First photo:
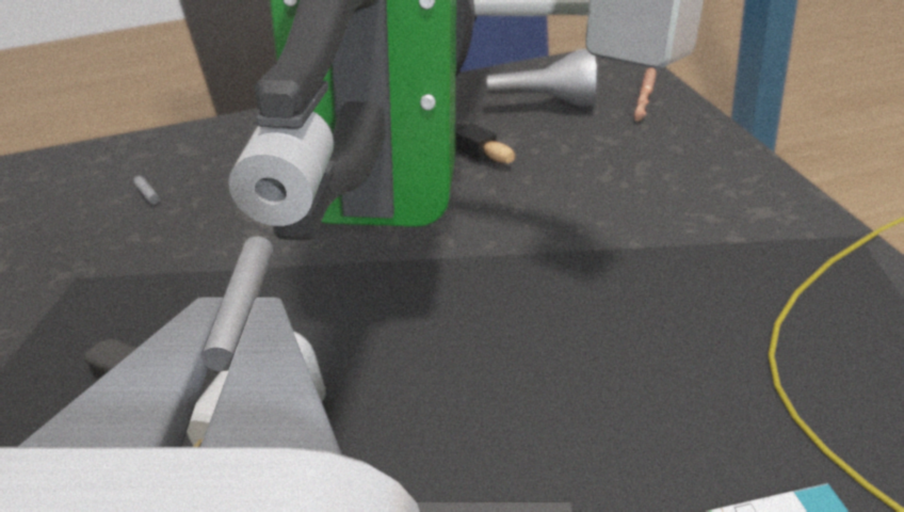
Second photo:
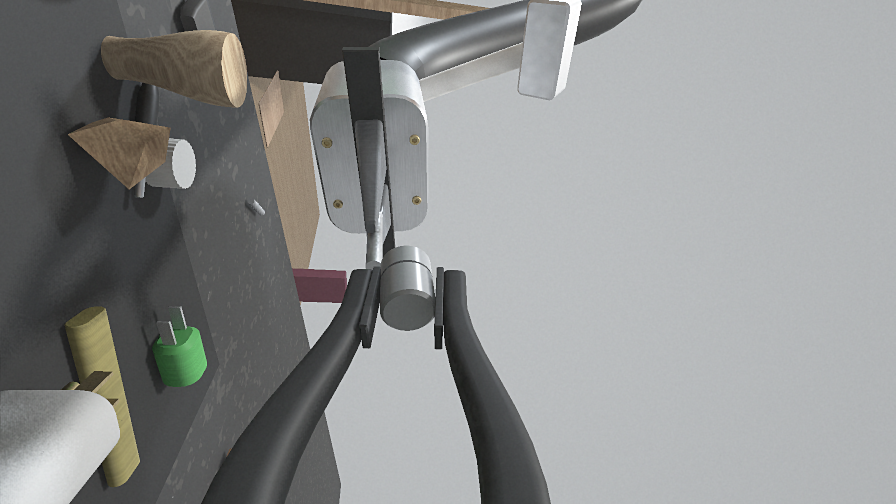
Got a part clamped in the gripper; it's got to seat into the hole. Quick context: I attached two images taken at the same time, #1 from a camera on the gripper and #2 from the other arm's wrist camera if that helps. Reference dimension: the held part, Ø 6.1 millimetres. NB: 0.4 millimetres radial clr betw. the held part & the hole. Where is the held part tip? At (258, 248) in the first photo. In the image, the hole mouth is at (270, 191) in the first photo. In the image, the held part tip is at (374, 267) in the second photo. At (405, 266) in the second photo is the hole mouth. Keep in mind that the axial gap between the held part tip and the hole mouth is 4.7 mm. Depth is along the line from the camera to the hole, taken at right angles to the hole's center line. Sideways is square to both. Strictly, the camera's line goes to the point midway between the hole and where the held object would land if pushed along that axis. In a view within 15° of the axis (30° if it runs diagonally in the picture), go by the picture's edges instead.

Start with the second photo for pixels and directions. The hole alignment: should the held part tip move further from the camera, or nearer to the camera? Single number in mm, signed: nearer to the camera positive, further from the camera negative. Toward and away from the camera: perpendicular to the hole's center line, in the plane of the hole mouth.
+3.9
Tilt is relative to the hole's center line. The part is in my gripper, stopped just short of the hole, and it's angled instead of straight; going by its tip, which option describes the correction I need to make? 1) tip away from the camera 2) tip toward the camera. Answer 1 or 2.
2
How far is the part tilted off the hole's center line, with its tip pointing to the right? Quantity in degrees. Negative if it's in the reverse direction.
+0.2
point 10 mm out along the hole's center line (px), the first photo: (257, 217)
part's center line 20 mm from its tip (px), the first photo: (236, 309)
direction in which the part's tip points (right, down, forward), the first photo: [0.00, -0.61, 0.80]
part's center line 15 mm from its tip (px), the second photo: (374, 242)
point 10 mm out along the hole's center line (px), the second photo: (404, 249)
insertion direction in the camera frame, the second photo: [0.12, 0.58, -0.81]
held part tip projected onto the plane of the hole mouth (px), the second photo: (373, 275)
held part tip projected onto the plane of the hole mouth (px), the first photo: (264, 235)
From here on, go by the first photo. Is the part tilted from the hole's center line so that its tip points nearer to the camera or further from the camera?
further
